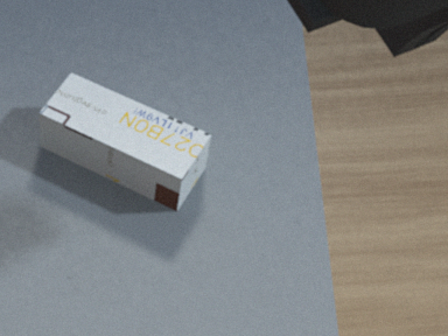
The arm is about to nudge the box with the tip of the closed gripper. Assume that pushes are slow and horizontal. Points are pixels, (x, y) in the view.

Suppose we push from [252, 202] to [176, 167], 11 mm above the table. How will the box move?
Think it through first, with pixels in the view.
In the view, it goes mostly left.
The center of mass is at [123, 140].
The push's line passes through the center of mass.
Pushing left, through the center of mass, slides it with almost no turn.
Answer: It slides along with almost no turn.
